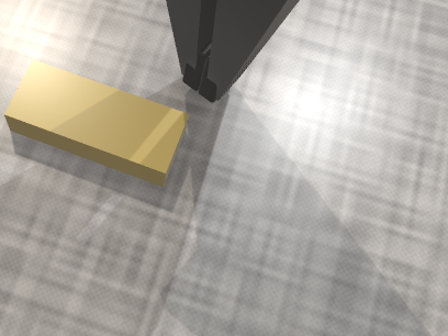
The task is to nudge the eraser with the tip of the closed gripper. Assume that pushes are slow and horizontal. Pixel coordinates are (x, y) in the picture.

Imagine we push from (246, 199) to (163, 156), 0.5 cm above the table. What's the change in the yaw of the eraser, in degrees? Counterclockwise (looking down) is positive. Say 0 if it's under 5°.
0
